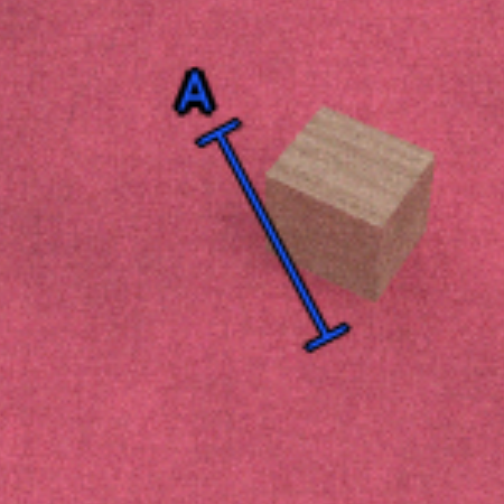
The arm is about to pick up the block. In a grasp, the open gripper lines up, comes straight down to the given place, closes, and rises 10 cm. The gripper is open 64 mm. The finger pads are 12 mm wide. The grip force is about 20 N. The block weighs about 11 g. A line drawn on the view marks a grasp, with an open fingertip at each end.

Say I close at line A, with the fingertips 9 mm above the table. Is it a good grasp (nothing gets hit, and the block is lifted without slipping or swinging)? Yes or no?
No
